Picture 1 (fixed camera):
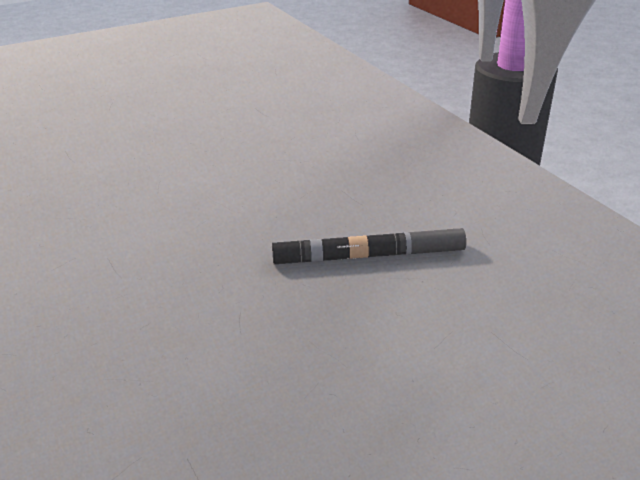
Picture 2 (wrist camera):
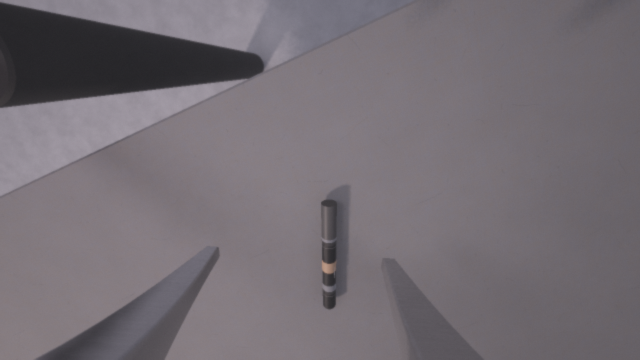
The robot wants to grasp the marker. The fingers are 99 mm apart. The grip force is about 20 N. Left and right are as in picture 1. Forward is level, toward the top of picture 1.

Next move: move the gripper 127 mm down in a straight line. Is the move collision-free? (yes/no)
no
